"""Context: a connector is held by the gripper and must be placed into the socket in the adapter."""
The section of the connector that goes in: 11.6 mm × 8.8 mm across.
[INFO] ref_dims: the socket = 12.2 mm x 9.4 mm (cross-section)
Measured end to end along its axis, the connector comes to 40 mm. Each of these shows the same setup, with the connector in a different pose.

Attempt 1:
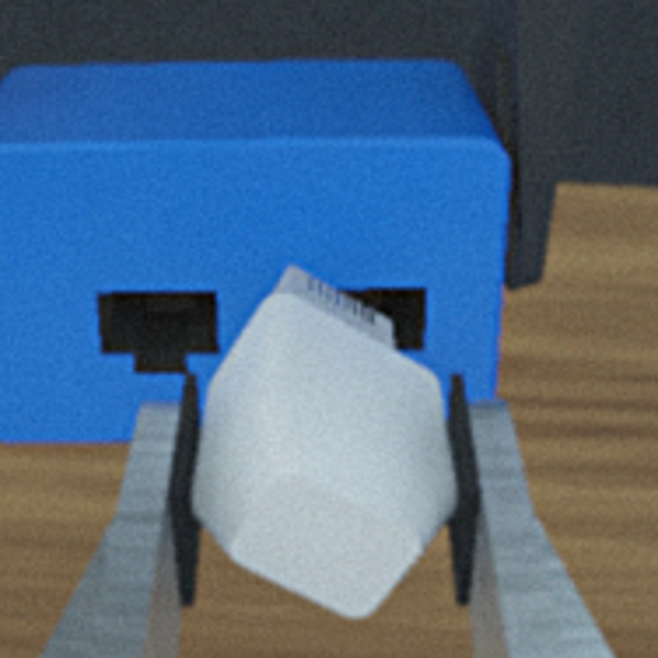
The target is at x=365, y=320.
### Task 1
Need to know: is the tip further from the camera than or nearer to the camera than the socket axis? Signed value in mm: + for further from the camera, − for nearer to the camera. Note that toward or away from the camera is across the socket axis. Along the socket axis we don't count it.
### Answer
-1.0
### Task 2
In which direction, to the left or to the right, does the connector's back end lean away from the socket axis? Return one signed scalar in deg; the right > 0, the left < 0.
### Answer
-2
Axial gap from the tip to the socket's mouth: 0.4 mm

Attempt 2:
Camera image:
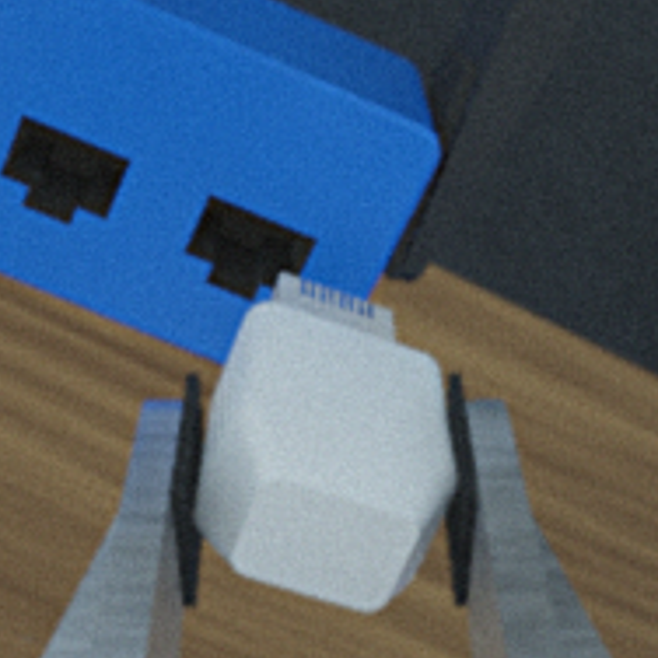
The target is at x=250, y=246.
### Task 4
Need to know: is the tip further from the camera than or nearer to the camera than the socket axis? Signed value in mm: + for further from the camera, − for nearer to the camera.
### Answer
4.3
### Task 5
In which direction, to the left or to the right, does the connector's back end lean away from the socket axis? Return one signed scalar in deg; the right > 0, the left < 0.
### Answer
0
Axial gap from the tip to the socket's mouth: 7.5 mm

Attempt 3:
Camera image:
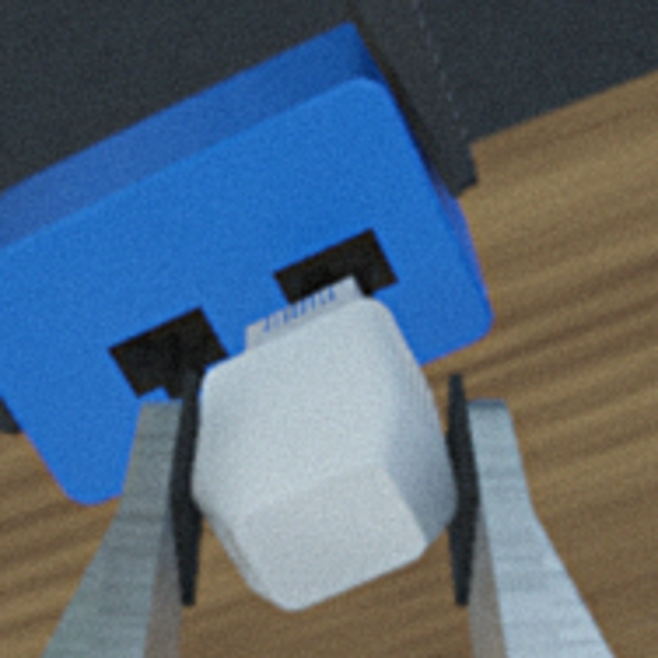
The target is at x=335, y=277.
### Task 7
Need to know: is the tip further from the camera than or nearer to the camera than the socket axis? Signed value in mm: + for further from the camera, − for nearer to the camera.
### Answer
0.3
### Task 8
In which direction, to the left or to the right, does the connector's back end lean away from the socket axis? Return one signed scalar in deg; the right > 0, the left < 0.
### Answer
2
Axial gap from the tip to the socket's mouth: 12.3 mm

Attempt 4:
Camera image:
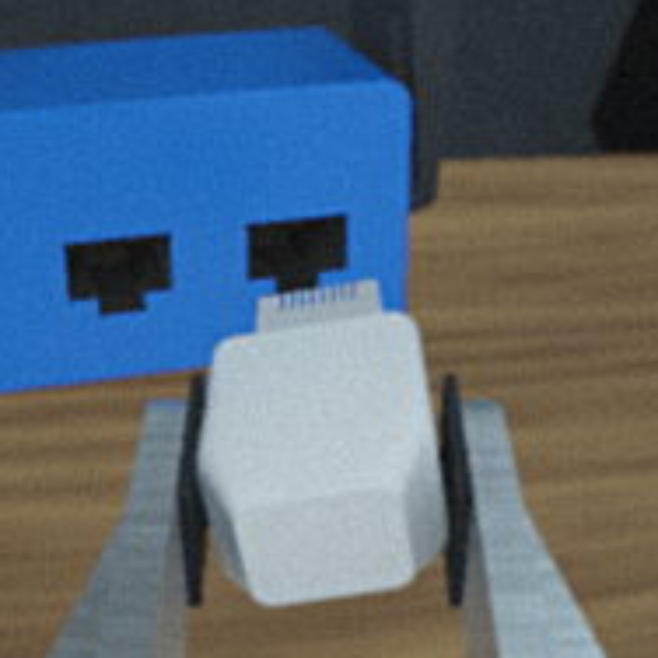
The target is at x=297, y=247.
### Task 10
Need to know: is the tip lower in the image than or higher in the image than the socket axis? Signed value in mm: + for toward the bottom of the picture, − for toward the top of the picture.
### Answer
-1.5
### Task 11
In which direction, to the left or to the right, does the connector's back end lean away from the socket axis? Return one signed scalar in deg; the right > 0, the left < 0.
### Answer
-16
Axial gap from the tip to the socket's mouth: 22.1 mm

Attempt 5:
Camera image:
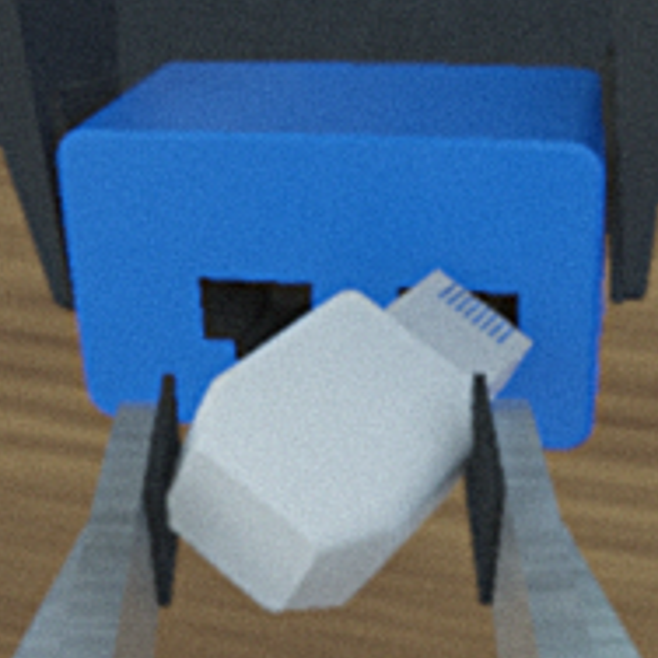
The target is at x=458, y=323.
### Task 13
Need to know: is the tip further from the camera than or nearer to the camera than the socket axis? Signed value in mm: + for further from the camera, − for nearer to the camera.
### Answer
-0.9
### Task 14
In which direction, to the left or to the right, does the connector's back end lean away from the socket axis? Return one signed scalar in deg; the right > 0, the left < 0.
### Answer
-18
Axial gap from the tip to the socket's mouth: 2.1 mm

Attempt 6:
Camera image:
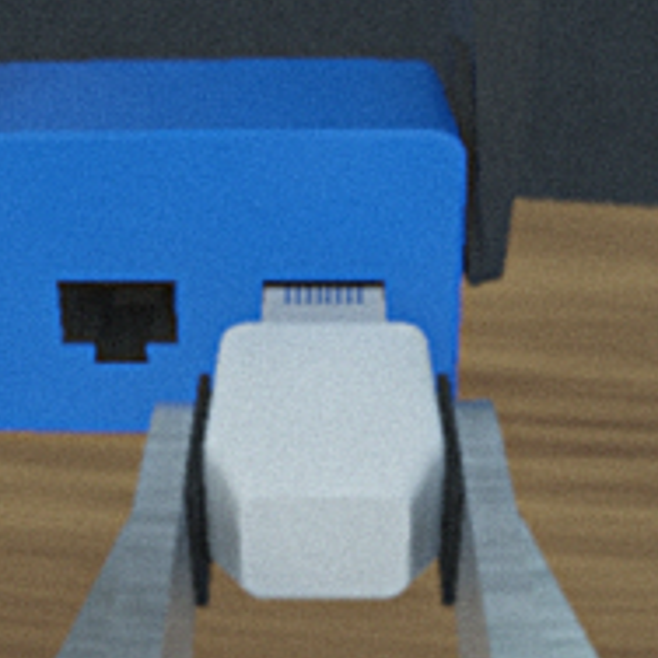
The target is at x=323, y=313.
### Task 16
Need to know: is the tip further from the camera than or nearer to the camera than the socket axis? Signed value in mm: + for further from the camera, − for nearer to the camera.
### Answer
0.0
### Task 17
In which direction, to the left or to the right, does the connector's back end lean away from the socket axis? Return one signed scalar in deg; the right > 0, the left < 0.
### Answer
0
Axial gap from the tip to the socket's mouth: 1.1 mm

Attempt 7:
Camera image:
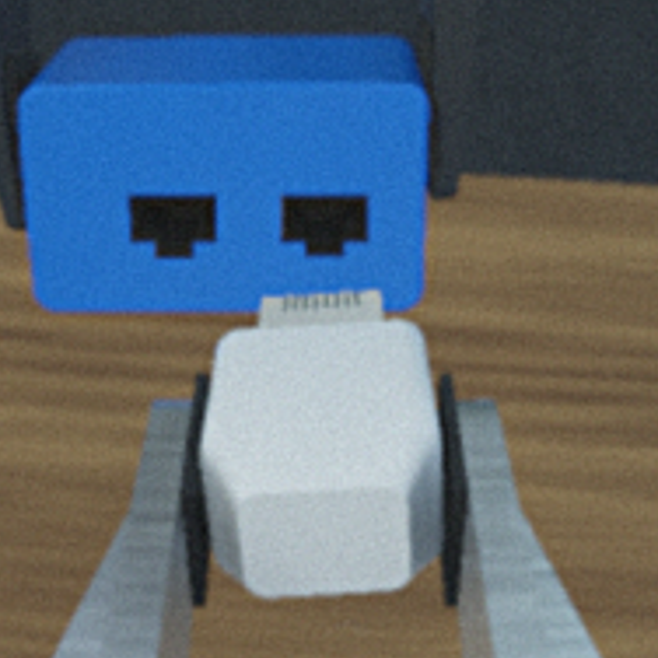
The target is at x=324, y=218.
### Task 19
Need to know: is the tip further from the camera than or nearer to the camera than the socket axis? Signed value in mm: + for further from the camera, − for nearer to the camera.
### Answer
-6.9
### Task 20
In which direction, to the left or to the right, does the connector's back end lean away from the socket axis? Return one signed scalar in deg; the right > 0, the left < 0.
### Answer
0
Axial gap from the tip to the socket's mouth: 48.7 mm

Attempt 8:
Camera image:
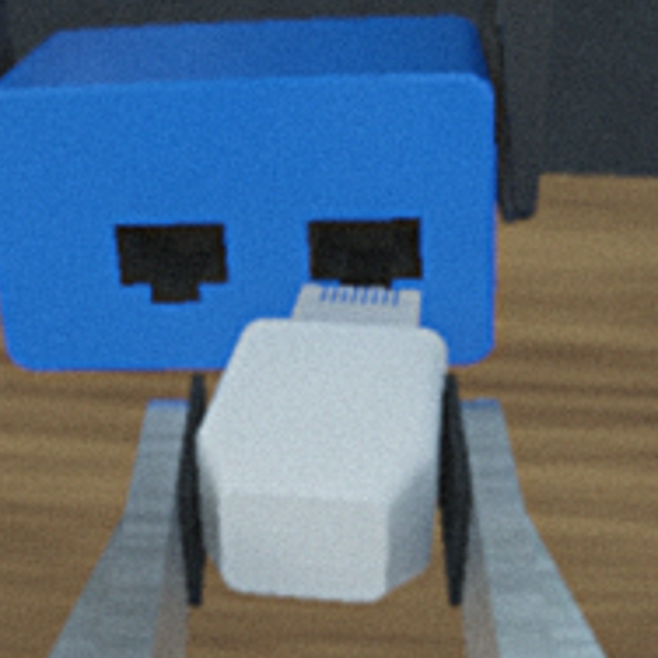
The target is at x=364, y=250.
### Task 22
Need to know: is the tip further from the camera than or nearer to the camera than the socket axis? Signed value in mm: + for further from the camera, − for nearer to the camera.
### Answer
2.9
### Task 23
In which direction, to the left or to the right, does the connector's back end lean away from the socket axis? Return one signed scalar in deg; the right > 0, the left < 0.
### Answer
-4
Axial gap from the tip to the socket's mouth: 10.6 mm
